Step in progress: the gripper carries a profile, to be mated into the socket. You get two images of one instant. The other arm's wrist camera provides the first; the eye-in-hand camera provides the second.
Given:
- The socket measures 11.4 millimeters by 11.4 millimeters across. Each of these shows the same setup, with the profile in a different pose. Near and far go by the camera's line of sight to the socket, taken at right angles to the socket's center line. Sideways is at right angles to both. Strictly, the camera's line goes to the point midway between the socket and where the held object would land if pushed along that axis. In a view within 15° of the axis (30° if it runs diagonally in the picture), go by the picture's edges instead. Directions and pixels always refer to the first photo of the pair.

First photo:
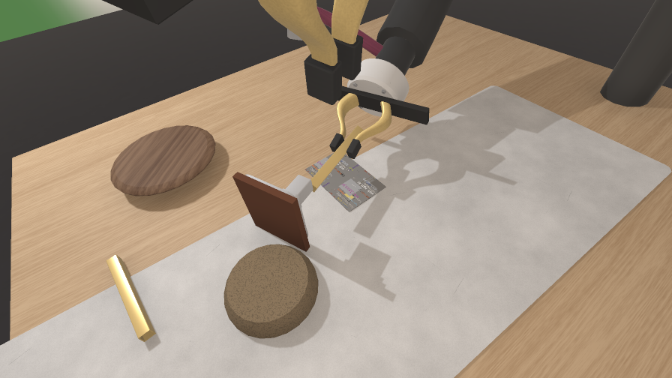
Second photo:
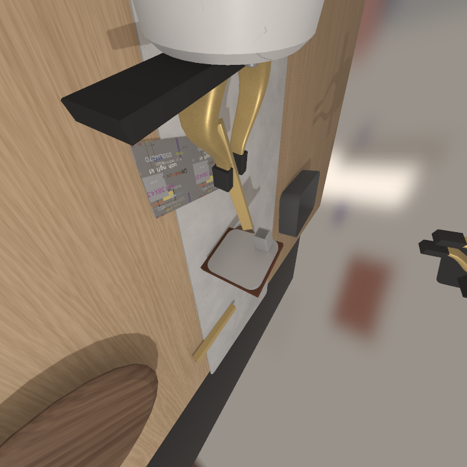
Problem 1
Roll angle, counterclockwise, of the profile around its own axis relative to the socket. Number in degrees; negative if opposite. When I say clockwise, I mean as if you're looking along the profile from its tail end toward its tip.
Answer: 29.0

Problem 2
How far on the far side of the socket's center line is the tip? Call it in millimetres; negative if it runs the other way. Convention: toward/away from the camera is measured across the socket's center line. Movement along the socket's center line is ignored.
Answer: 12.6

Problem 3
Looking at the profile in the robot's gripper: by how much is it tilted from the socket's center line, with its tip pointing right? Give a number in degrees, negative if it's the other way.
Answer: 0.0

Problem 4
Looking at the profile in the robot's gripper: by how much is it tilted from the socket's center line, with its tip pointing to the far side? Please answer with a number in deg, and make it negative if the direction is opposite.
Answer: 0.0

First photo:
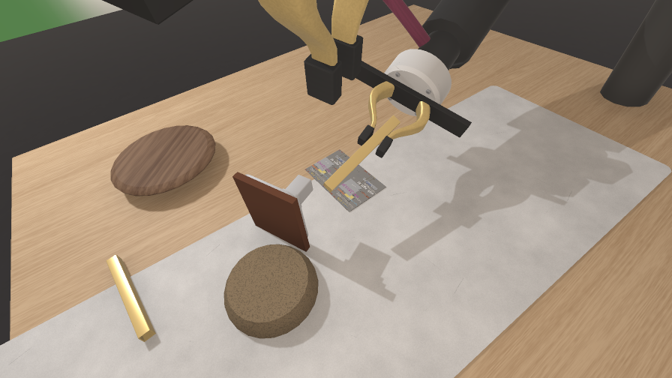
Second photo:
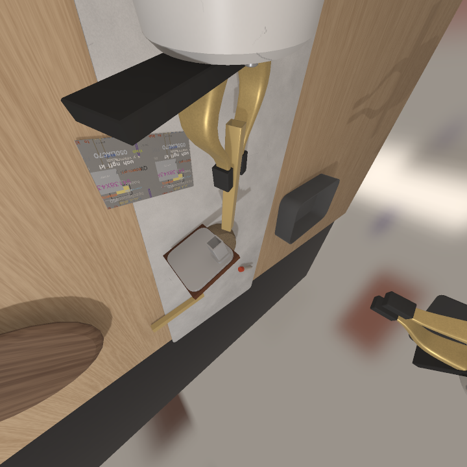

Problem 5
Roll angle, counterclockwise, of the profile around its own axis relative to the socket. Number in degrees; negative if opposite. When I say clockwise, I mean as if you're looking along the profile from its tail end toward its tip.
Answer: 28.8

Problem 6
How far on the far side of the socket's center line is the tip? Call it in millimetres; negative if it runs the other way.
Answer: -10.3

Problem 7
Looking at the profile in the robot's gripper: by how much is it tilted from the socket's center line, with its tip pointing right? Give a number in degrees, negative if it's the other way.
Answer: -5.9

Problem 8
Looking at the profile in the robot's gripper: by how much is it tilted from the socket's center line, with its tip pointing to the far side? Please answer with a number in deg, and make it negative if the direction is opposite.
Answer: 17.2

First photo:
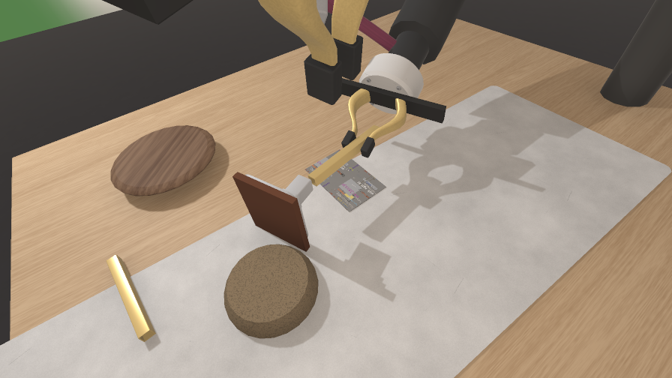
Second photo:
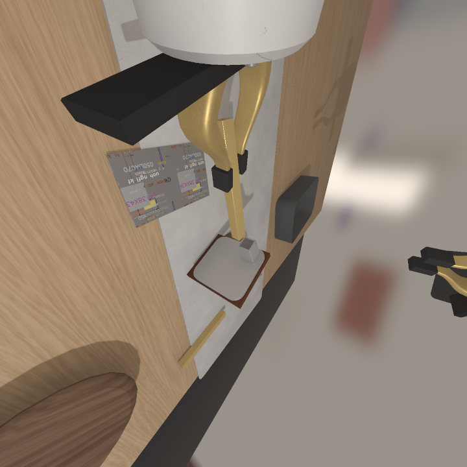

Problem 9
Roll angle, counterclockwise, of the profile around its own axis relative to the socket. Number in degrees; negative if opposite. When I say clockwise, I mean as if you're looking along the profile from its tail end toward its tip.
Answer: -8.8

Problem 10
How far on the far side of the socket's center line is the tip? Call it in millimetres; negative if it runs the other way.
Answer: 6.1

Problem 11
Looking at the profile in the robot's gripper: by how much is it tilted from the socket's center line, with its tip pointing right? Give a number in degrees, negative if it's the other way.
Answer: -10.6

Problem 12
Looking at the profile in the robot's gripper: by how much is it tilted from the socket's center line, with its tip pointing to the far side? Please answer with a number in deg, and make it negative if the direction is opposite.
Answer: 8.1

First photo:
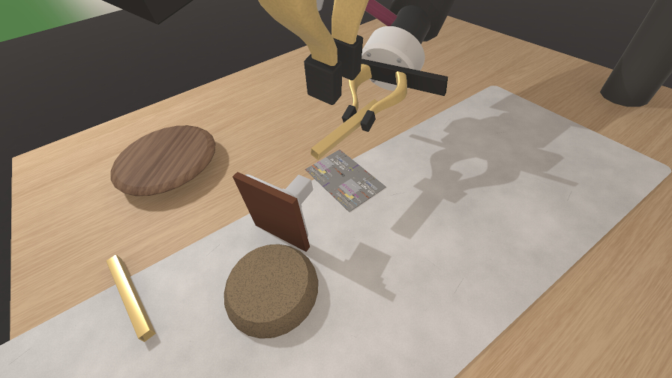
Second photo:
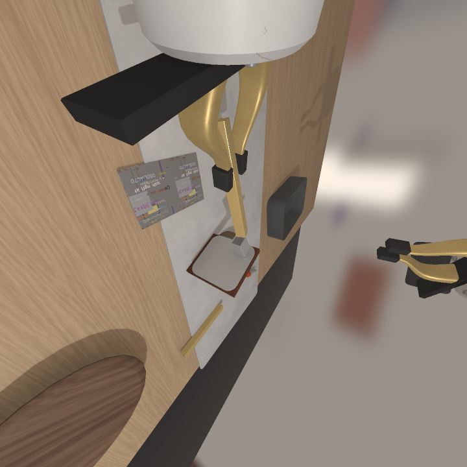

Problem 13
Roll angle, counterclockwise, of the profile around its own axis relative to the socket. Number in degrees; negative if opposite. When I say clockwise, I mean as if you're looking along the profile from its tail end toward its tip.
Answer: 16.2

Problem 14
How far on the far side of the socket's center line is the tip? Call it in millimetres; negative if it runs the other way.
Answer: -9.1

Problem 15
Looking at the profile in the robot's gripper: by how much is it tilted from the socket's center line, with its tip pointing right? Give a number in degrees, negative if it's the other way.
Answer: -8.1

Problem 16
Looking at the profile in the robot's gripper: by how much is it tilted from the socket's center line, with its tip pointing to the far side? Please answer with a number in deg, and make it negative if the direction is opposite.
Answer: 6.0

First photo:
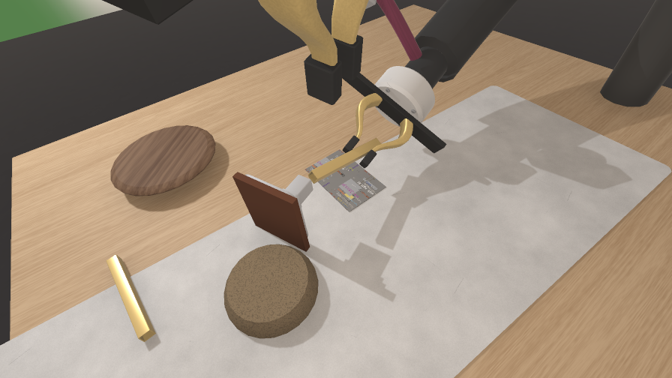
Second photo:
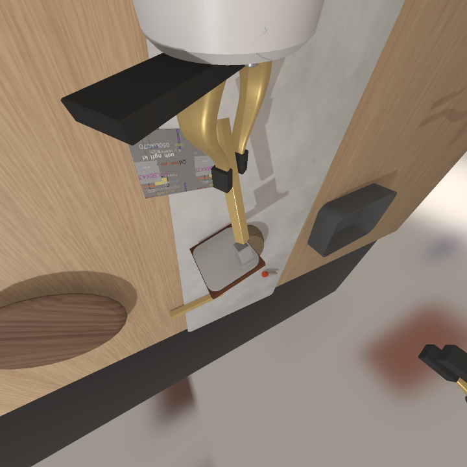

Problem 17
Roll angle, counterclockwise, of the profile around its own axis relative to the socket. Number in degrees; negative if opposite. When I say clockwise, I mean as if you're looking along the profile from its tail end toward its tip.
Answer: 29.6

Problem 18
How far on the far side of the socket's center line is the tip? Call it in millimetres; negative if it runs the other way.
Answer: -3.0

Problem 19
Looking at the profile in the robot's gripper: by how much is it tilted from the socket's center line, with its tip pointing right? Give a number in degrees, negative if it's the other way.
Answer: -17.8

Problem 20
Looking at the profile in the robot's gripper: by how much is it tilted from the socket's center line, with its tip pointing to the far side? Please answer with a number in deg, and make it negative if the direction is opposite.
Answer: -4.6
